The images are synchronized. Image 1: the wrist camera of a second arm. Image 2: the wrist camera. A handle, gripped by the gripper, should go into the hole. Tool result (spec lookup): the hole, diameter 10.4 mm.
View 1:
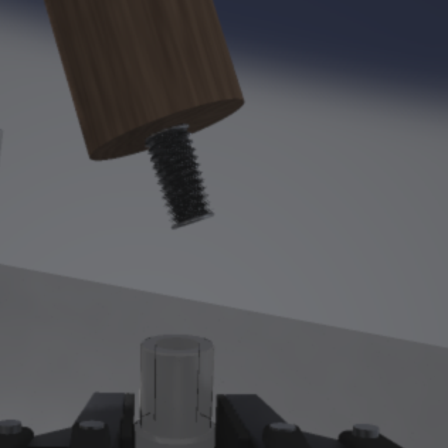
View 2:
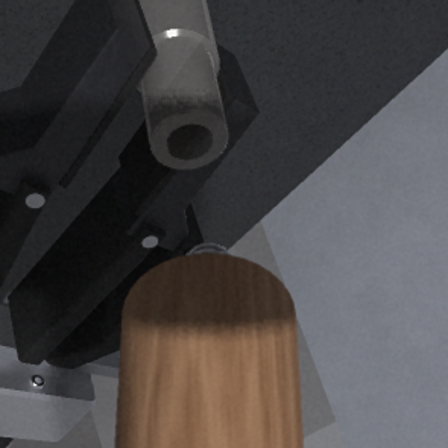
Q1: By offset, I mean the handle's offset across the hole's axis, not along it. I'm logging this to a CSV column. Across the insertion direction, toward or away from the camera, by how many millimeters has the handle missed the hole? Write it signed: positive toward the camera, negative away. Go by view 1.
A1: 3.0
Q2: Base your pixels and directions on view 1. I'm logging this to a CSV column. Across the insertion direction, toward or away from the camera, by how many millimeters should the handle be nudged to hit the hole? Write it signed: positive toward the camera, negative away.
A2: -3.0
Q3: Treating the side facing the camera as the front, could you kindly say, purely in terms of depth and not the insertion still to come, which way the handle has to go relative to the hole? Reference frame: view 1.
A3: Toward the back
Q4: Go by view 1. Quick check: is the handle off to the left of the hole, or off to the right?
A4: It's off to the right.
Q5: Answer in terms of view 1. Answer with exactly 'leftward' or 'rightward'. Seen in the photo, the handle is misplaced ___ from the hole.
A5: rightward
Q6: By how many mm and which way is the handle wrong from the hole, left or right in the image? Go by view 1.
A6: 2.7 mm right
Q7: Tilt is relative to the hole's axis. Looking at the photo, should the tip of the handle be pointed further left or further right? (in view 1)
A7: It should be pointed further left.
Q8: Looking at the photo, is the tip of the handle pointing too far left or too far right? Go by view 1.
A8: It's pointing too far right.
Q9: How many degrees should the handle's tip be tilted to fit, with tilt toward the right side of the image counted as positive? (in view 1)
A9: -19°
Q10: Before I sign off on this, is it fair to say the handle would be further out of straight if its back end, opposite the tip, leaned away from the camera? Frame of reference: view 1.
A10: Yes
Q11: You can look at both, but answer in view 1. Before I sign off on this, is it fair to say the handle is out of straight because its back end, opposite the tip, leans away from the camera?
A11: Yes
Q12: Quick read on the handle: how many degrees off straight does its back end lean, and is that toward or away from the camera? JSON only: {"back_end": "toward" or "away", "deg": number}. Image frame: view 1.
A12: {"back_end": "away", "deg": 7}
